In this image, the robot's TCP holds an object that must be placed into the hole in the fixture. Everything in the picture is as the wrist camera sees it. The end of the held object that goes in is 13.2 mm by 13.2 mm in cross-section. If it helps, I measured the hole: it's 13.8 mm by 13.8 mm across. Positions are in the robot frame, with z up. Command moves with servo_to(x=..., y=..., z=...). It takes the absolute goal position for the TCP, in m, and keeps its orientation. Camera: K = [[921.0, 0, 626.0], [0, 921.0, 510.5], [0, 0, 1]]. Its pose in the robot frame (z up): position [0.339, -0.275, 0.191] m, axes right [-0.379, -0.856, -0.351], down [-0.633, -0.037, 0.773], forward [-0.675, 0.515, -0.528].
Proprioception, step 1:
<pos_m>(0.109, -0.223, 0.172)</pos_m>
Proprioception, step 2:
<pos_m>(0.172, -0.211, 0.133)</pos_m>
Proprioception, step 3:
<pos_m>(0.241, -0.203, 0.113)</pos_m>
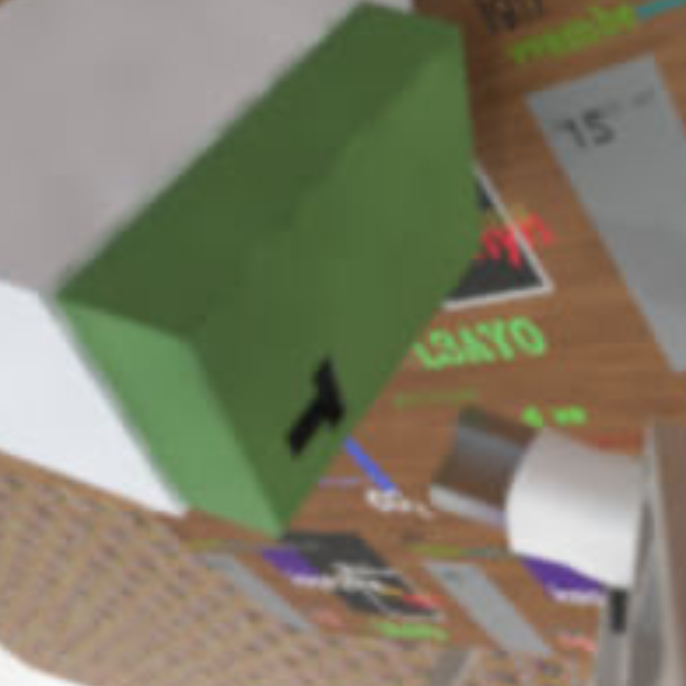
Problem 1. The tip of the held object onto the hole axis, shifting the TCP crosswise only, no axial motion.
servo_to(x=0.241, y=-0.203, z=0.113)
